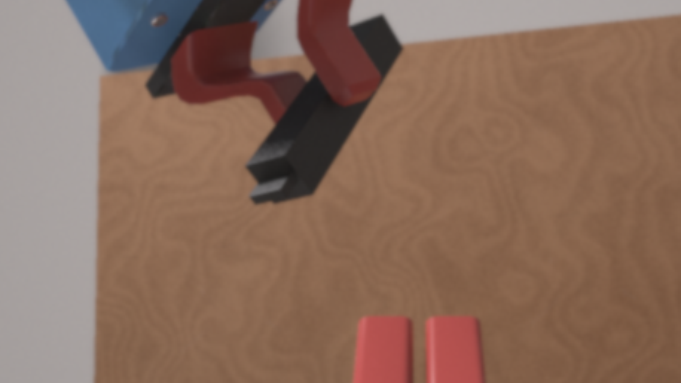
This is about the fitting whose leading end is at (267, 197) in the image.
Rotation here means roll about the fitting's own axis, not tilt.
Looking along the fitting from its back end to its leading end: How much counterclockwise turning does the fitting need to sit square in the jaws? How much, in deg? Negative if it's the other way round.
-23

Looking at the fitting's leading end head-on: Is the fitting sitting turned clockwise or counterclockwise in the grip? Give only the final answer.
clockwise

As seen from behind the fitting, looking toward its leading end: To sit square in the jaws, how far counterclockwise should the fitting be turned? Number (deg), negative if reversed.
-23

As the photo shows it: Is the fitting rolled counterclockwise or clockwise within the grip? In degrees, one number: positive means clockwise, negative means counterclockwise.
23
